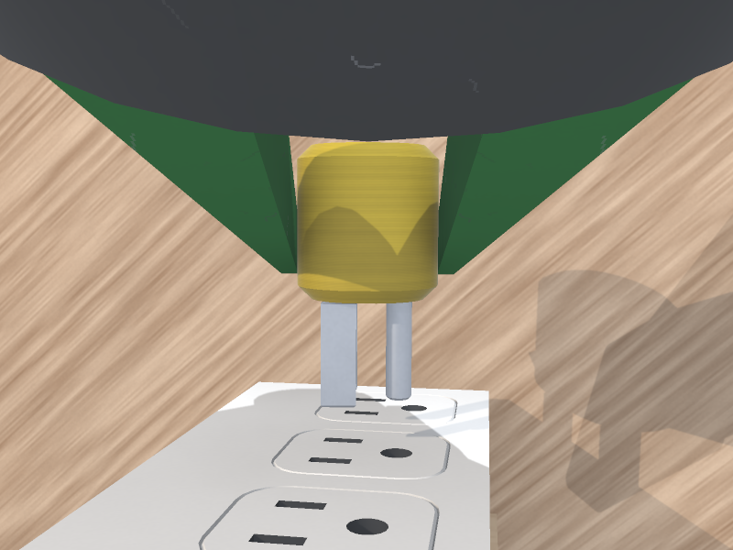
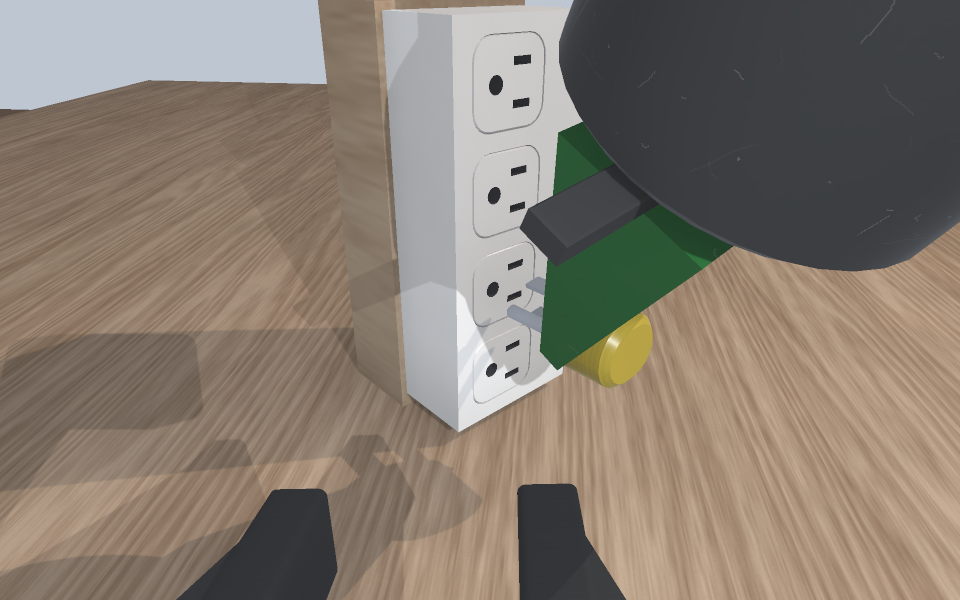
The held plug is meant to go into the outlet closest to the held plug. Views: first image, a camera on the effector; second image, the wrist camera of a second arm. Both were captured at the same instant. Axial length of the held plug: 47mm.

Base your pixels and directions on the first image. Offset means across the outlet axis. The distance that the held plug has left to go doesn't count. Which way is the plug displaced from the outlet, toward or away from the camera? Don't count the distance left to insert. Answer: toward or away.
away
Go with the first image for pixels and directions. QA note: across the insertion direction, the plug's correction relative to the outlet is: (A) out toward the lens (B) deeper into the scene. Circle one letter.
A
